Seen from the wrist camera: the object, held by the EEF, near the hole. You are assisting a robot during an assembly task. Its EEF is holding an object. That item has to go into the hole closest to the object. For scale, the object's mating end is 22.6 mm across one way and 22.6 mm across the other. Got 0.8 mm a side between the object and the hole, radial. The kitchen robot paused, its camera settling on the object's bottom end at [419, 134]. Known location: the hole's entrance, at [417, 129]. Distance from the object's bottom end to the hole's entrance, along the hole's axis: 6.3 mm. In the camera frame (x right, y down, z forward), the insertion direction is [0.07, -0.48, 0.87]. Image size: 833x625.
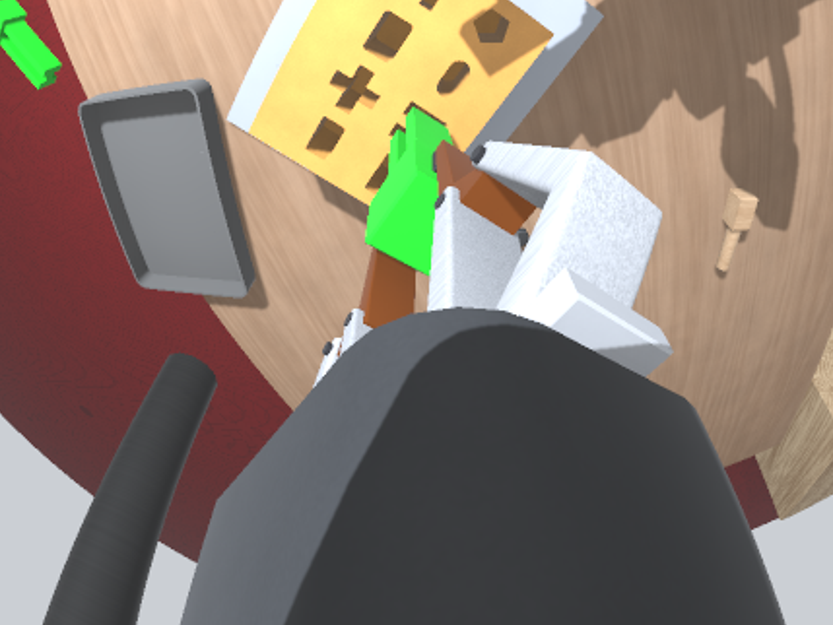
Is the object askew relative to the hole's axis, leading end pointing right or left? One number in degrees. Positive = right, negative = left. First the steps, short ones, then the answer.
Leading end at [419, 134]
50 mm back along its center line: [422, 168]
If it were straight, that would be at [411, 171]
The difference has a component of 10.4 px right
At about 2.25 px/mm, that's 10.4 / 2.25 = 4.6 mm
Its back end leans asin(4.6 / 50) = 5° that way, so its leading end points left
So: -5

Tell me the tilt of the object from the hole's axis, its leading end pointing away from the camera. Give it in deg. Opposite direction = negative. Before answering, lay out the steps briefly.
Leading end at [419, 134]
50 mm back along its center line: [422, 168]
If it were straight, that would be at [411, 171]
The difference has a component of 5.5 px towards the camera
At about 2.04 px/mm, that's 5.5 / 2.04 = 2.7 mm
Its back end leans asin(2.7 / 50) = 3° that way, so its leading end points away from the camera
So: 3
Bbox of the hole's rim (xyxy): [390, 101, 445, 156]
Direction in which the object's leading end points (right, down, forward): [-0.03, -0.45, 0.89]
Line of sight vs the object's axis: 18°
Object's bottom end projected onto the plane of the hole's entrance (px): [419, 130]
